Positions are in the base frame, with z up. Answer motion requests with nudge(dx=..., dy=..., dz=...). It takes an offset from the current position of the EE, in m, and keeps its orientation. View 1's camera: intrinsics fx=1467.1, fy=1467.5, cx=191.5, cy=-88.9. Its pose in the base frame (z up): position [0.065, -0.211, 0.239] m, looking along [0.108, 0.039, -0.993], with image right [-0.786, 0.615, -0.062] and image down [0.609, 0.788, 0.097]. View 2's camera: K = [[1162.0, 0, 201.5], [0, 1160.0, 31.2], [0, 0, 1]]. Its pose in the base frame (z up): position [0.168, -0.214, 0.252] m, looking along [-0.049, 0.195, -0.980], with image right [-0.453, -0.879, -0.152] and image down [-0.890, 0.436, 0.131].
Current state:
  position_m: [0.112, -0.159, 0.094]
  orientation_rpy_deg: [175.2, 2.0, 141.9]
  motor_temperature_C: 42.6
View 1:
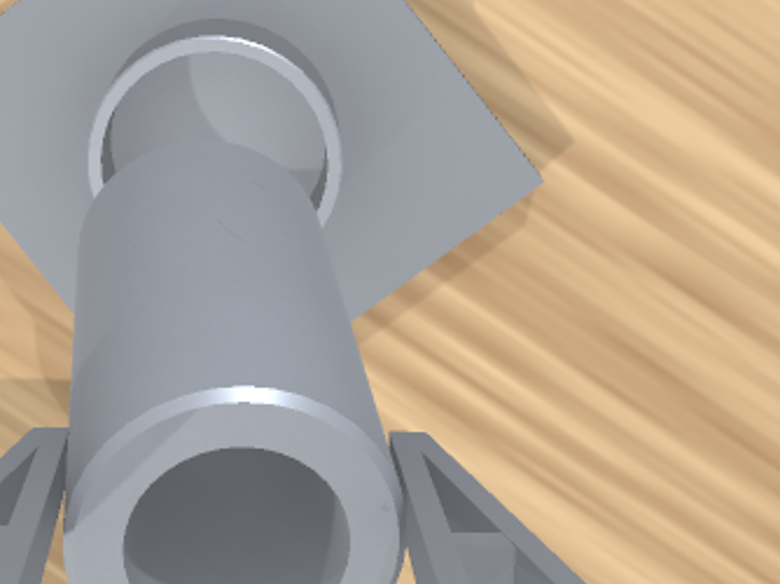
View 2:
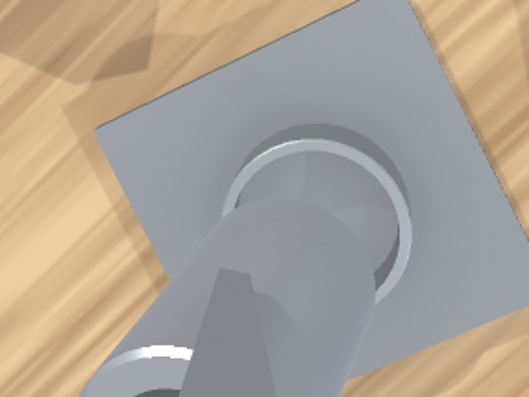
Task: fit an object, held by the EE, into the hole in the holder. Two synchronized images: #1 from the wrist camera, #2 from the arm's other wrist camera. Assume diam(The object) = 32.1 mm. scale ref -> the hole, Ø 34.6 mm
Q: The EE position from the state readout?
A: [0.112, -0.159, 0.094]
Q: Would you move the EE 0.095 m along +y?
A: nudge(dx=0.000, dy=0.095, dz=0.000)
